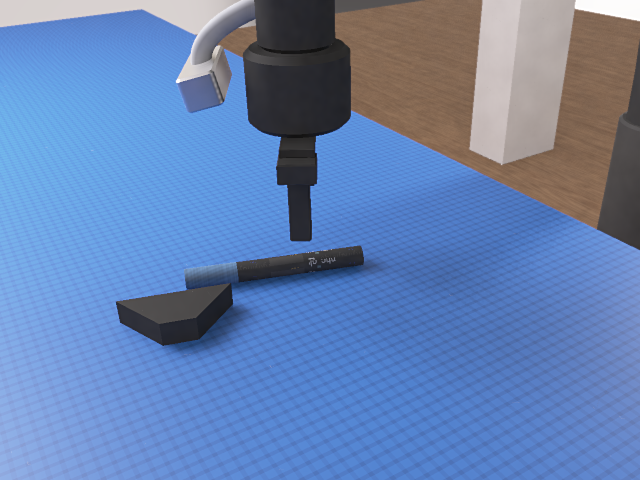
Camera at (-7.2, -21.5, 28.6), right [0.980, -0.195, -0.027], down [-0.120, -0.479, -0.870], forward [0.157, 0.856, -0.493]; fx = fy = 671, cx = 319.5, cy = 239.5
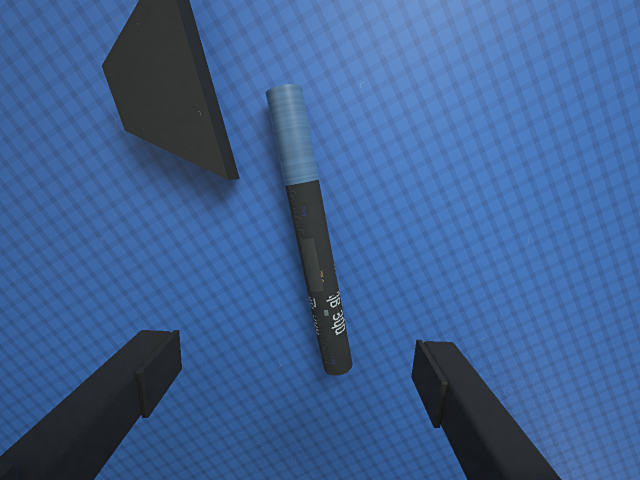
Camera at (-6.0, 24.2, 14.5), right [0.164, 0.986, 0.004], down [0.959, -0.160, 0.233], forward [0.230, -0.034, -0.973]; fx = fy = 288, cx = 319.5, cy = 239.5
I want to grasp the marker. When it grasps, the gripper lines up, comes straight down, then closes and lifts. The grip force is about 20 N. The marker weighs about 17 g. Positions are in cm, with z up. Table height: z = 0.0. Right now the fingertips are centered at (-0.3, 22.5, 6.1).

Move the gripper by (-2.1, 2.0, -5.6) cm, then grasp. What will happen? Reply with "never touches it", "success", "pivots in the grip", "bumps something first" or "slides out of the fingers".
success
